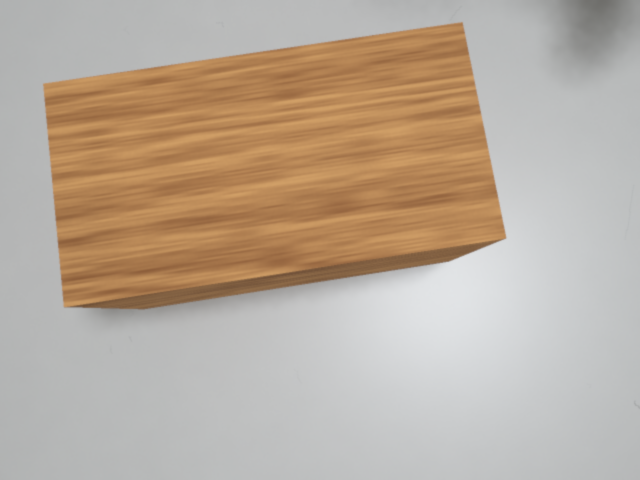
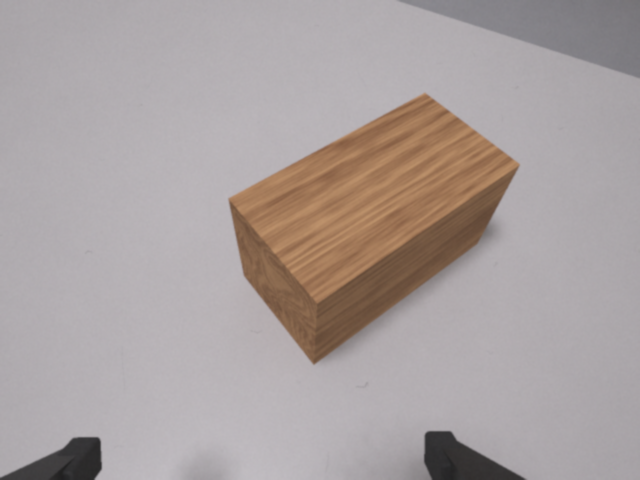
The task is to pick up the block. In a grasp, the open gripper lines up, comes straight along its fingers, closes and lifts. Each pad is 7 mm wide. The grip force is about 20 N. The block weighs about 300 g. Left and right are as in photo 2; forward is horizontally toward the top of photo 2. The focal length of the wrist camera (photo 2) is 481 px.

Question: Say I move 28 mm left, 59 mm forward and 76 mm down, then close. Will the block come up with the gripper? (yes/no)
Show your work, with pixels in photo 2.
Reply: Open fingertips: (129, 347) and (314, 345)
Their height above the table: 13 mm
Way in: a finger hits the block at (316, 343).
Answer: no
